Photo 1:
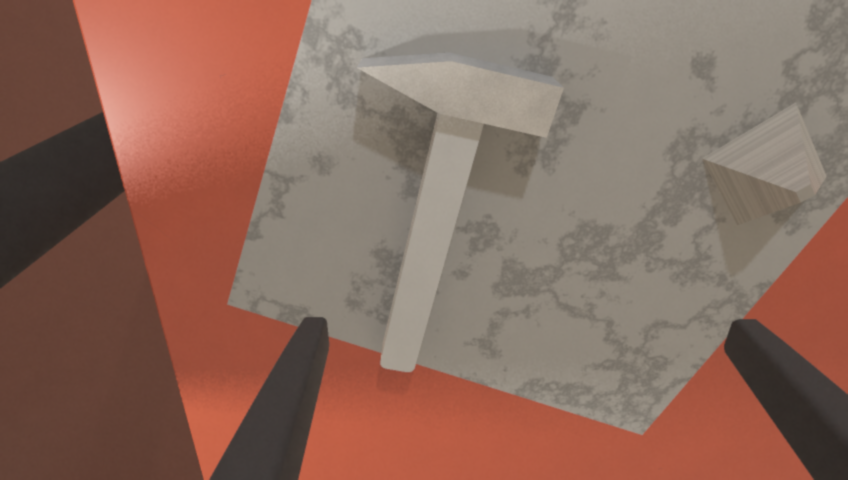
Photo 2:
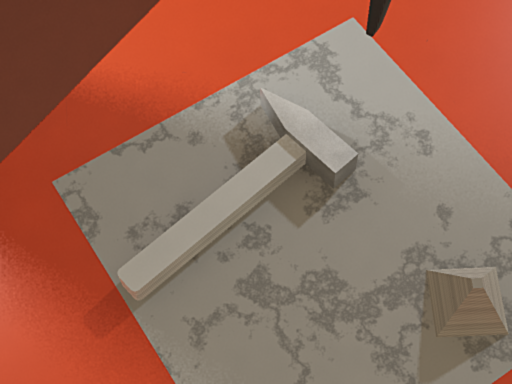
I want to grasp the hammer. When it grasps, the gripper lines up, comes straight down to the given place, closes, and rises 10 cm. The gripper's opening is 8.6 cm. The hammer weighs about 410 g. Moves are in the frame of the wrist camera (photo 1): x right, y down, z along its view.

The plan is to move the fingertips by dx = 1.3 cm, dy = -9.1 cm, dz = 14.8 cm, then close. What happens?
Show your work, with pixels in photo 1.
Open fingertips: (409, 96) and (582, 97)
Their height above the table: 1.5 cm
Way in: a finger hits the hammer at (406, 93).
Answer: A finger hits the hammer on the way in.

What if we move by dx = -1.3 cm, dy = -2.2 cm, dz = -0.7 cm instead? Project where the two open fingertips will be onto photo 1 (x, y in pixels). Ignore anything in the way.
(257, 230) and (683, 232)

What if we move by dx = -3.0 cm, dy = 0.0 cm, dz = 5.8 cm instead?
(268, 301) and (533, 302)
